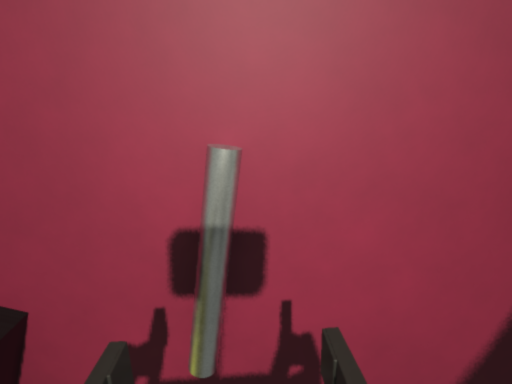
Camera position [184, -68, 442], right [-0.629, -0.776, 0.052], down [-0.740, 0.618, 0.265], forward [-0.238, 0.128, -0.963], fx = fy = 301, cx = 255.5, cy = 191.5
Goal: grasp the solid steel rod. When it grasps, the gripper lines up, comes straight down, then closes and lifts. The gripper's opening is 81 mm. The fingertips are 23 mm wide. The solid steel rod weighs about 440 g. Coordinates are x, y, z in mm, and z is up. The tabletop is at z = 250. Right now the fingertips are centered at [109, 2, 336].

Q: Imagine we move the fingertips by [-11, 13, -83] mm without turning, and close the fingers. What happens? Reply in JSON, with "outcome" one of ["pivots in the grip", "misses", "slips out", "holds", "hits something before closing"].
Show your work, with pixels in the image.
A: Open fingertips: [171, 286] and [285, 279]
Their height above the table: 3 mm
Way in: clear.
The fingers overlap it by 18 mm from their tips.
Width at the pads: 22 mm
Once gripped, the pads press on it head-on.
Weight: about 440 g
Center of mass: [212, 267], 17 mm horizontally from the middle of where it's gripped
The pads can hold that.
Answer: {"outcome": "holds"}
